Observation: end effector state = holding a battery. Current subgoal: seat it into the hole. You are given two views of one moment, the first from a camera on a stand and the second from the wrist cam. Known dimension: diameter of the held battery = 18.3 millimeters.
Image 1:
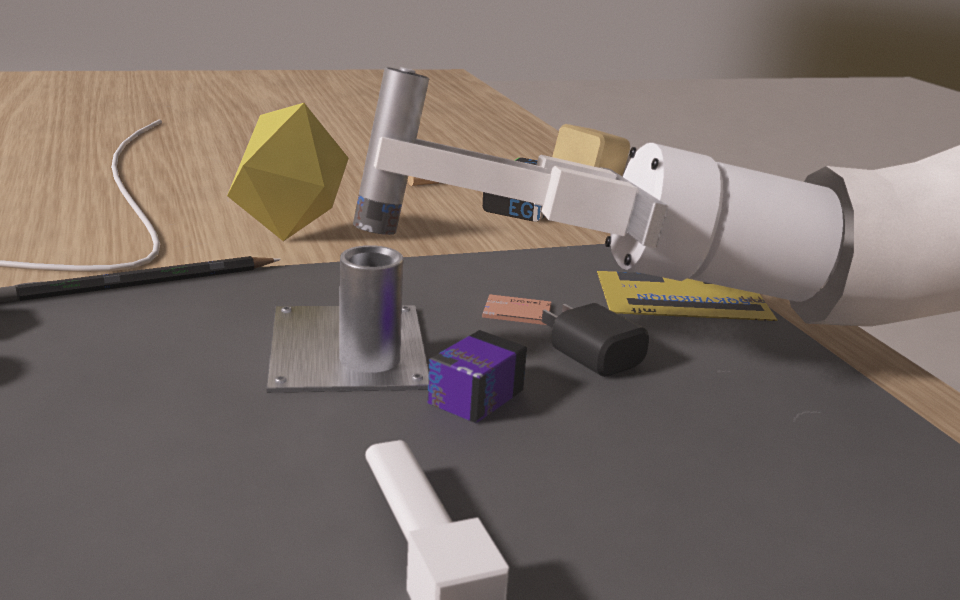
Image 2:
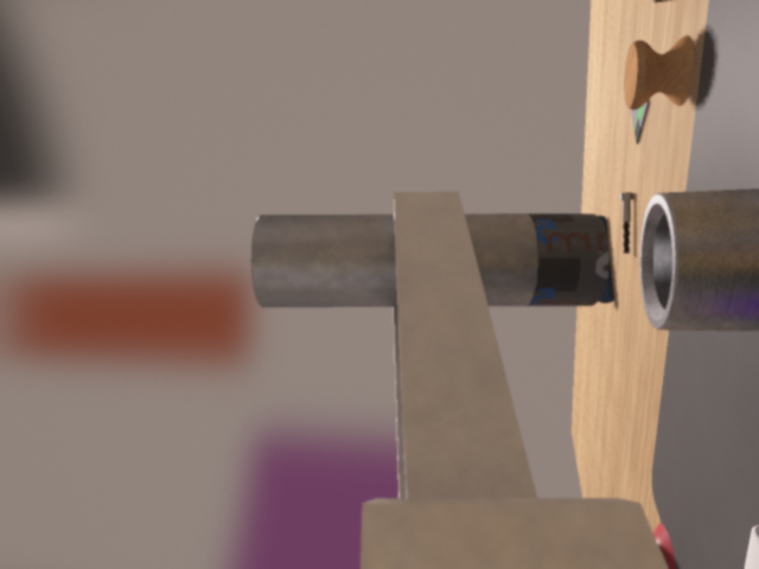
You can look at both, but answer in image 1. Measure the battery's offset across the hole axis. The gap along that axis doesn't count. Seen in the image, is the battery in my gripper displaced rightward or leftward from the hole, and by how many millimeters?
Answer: Rightward, 1 mm

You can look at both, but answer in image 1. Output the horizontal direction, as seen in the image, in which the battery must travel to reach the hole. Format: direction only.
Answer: left

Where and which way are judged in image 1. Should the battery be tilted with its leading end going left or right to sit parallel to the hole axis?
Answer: Right

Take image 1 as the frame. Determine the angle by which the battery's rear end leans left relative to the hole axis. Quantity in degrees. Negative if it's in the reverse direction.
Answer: -11

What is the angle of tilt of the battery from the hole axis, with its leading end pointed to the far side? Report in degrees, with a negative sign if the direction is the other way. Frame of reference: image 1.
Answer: -8

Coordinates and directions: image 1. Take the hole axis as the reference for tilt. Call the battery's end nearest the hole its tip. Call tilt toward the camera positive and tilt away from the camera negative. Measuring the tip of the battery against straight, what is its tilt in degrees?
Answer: +8°

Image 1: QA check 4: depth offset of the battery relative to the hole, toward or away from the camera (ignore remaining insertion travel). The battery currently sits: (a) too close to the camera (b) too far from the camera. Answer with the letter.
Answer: b
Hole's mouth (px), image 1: (371, 256)
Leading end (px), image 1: (374, 228)
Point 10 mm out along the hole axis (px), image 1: (372, 234)
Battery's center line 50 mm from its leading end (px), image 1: (399, 109)
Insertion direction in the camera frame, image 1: [-0.06, 0.91, 0.41]
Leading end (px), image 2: (591, 259)
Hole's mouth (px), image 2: (655, 261)
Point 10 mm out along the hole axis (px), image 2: (600, 262)
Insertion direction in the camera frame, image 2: [0.97, -0.01, -0.24]
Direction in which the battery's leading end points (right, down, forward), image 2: [1.00, 0.00, 0.00]
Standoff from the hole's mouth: 12 mm
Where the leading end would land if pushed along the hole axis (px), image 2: (657, 258)
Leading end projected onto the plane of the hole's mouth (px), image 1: (373, 255)

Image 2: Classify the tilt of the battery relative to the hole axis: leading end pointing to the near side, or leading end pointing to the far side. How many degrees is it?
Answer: Far side, 13 degrees

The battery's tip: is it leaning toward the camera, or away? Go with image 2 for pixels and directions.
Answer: away
